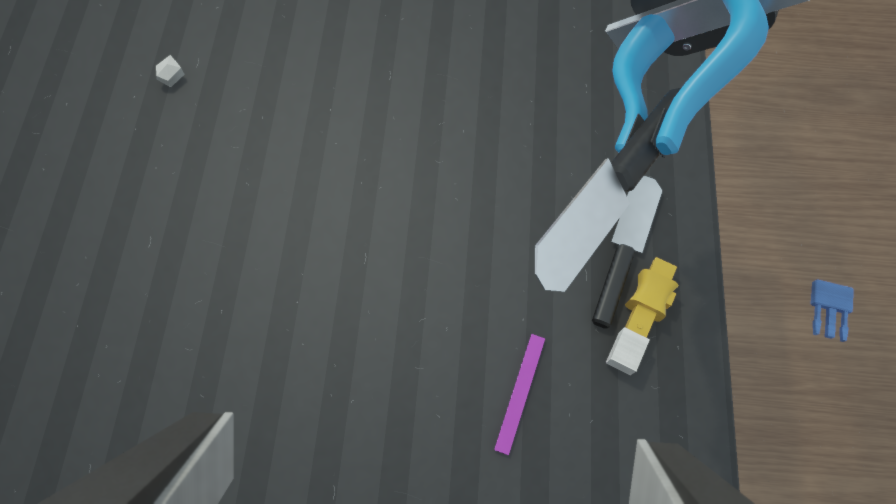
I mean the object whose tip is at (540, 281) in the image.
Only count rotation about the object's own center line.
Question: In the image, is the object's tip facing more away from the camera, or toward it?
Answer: Toward
